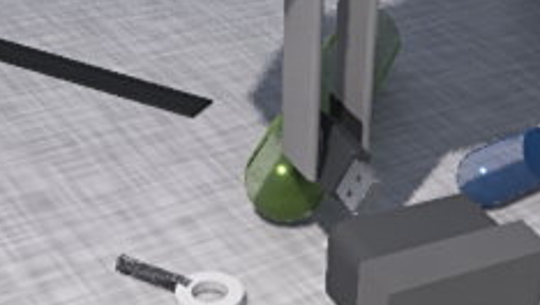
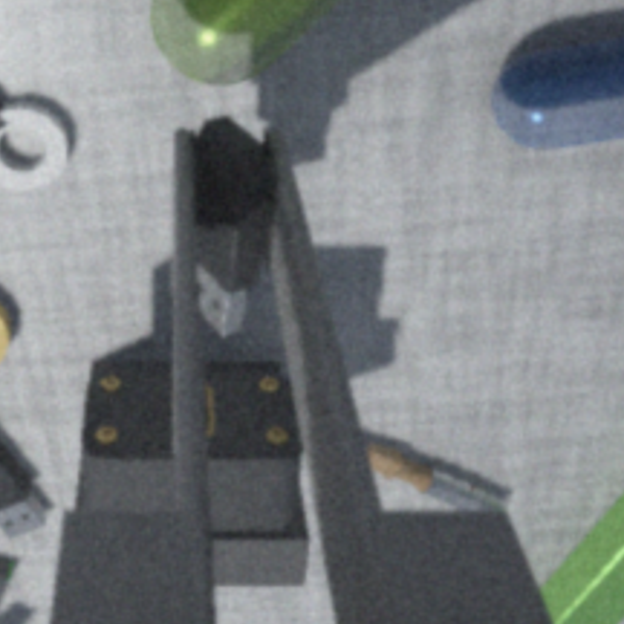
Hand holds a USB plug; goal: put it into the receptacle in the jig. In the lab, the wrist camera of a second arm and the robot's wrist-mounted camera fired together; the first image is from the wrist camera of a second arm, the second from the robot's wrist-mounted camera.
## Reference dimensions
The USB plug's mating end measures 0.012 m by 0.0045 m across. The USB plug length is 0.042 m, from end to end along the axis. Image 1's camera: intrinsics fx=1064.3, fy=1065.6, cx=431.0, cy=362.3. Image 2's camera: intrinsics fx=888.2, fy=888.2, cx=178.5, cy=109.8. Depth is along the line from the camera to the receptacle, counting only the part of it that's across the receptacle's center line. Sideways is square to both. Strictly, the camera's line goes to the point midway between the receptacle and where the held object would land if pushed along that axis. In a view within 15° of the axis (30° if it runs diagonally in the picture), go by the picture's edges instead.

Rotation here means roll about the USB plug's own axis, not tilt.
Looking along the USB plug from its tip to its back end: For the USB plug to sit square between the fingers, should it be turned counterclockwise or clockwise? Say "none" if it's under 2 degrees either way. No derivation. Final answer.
counterclockwise

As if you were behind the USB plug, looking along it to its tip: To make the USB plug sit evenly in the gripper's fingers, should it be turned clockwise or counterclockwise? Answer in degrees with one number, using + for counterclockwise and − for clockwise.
-29

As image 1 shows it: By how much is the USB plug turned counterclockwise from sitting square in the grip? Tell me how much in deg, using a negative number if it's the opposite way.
-29
